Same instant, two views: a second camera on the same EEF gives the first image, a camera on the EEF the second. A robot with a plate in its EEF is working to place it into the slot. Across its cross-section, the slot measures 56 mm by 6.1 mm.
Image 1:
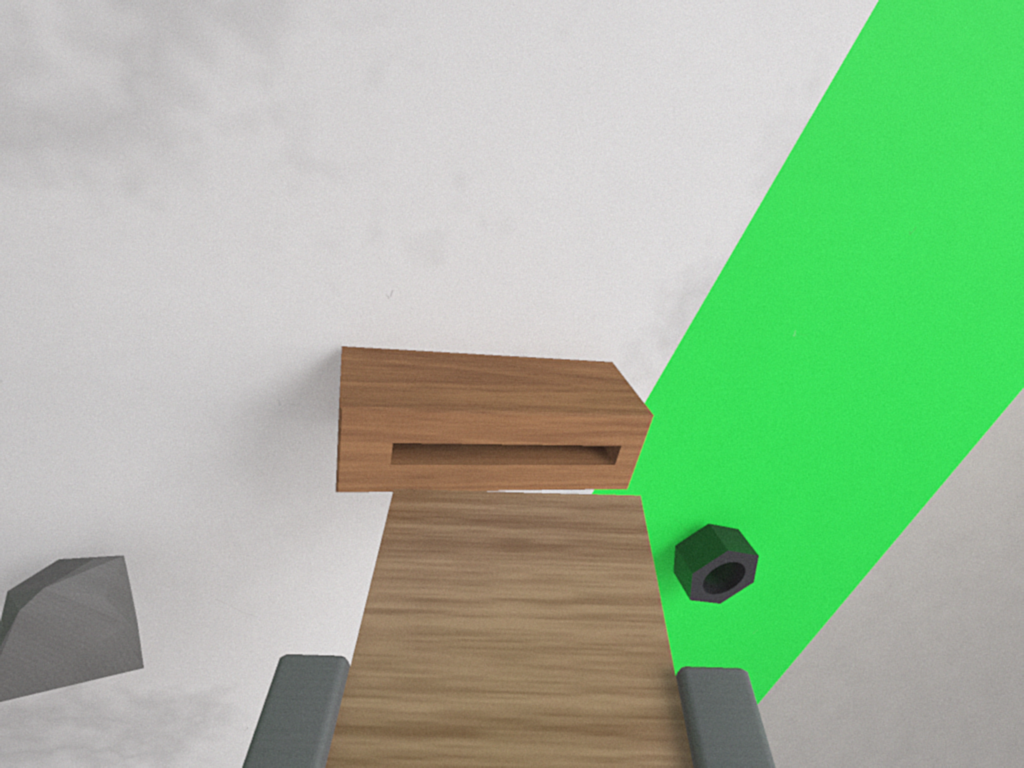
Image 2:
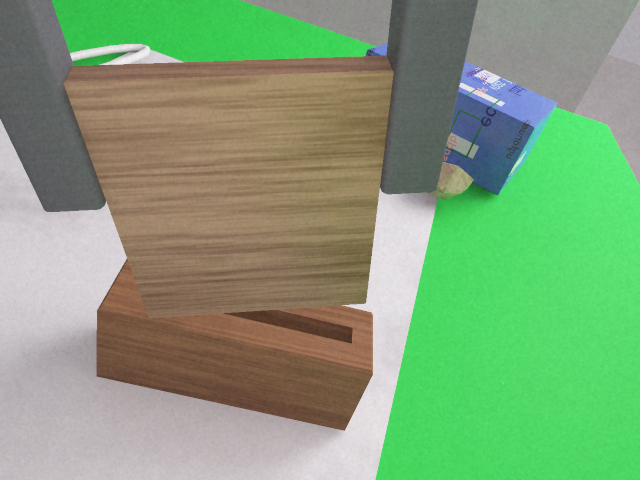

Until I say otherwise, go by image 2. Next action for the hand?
Swing the plate's back end 13° right and 10° away from the camera, pivoting on its leading end. Turn it 11° clockwise, as seen from its back end. Shift the plate 0.0055 m away from the camera. Then guide it straight in.
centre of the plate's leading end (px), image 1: (516, 499)
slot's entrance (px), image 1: (511, 454)
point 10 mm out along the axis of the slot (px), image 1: (521, 482)
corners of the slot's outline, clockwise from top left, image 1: (392, 442), (621, 445), (615, 465), (390, 464)
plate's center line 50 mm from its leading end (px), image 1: (510, 741)
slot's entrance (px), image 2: (256, 312)
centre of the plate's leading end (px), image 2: (258, 302)
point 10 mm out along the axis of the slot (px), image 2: (262, 287)
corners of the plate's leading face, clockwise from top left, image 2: (151, 300), (362, 287), (365, 304), (149, 318)
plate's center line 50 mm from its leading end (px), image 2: (241, 145)
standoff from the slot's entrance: 0.0096 m
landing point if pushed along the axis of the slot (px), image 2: (252, 327)
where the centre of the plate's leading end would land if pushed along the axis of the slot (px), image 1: (507, 472)

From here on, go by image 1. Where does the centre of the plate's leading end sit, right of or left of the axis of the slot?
left

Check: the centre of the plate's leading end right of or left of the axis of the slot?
left

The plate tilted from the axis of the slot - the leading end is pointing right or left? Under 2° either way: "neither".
right

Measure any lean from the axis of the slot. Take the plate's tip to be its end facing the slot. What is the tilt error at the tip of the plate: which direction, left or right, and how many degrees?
Right, 16°
